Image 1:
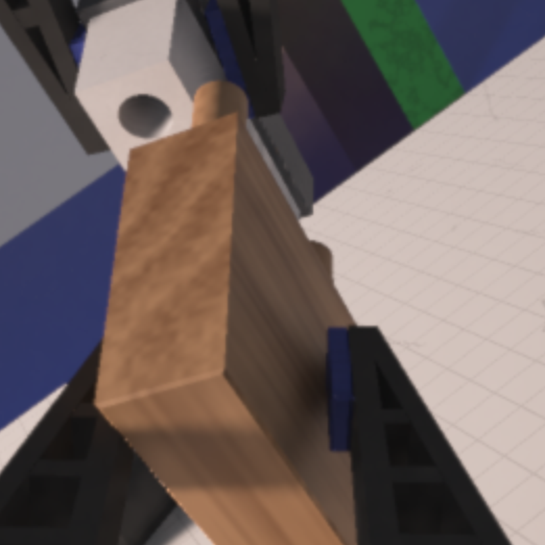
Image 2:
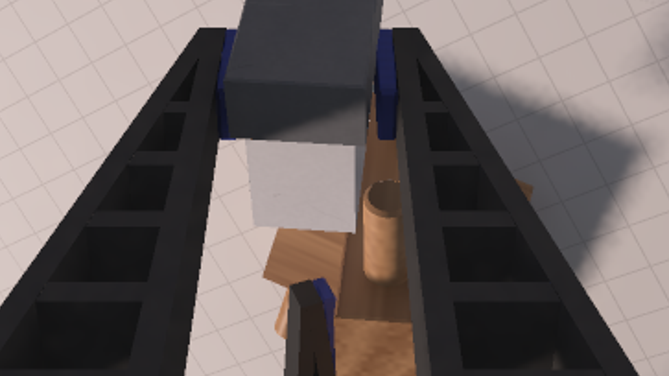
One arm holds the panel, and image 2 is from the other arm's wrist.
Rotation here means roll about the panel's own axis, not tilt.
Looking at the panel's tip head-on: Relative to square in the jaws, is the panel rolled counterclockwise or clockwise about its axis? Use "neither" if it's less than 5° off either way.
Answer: Clockwise

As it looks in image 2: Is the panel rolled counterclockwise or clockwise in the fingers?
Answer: Clockwise
